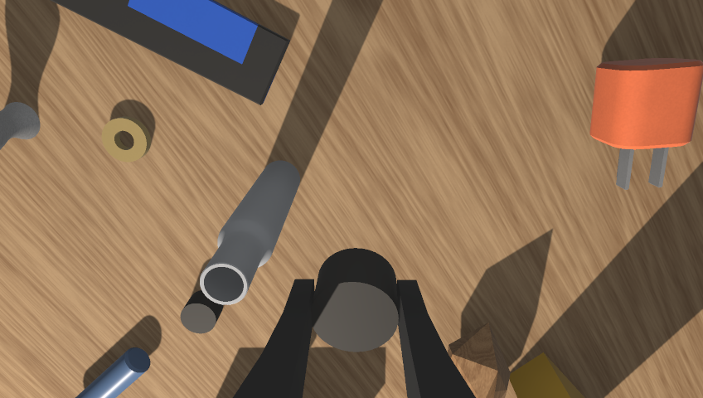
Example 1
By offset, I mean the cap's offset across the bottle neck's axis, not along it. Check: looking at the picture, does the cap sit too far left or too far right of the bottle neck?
Too far right
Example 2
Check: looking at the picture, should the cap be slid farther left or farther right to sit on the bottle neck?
Farther left
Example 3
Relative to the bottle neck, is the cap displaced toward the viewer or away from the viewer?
Toward the viewer
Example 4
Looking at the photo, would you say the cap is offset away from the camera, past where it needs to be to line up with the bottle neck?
No
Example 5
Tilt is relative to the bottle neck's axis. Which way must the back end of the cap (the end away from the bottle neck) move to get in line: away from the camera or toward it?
Toward it
